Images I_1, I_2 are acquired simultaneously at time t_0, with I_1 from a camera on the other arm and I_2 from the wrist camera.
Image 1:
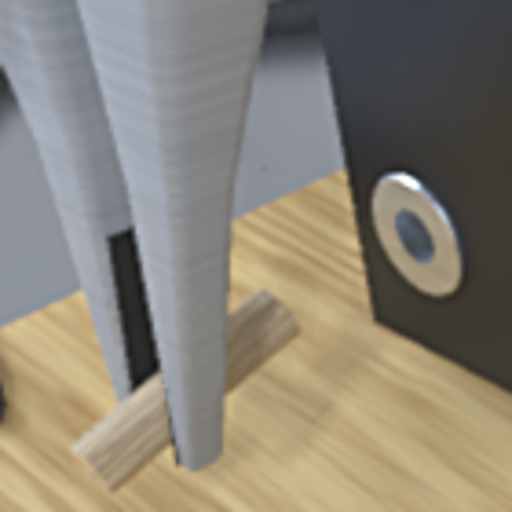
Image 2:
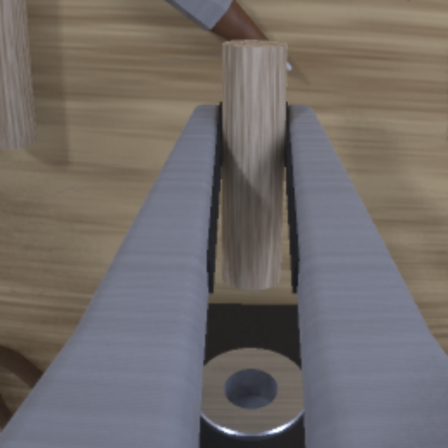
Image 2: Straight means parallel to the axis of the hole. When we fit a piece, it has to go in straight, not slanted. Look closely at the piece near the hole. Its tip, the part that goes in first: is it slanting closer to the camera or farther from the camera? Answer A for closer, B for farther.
A
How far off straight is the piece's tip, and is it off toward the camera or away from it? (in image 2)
14°, toward the camera
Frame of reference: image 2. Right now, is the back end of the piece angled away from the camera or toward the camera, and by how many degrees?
Away from the camera, 14 degrees
